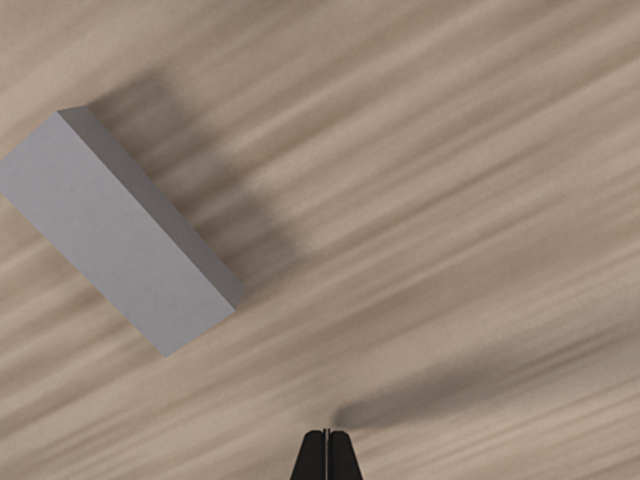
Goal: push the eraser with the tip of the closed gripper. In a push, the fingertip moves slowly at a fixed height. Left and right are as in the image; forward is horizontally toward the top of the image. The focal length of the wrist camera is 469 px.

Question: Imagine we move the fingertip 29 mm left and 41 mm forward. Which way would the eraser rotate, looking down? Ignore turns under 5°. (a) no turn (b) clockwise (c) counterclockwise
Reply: a
